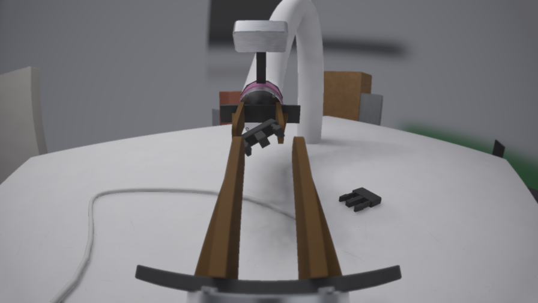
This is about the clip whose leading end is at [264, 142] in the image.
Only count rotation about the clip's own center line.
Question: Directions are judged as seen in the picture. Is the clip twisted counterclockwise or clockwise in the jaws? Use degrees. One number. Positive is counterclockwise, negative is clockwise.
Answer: 28
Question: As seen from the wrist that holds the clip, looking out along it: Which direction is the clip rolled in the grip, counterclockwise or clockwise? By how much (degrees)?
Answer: Clockwise, 28 degrees
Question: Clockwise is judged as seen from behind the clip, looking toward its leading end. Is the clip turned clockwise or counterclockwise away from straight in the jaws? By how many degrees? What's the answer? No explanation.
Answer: Clockwise, 28 degrees
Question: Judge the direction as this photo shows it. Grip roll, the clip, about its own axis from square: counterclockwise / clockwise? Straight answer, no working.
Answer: Counterclockwise
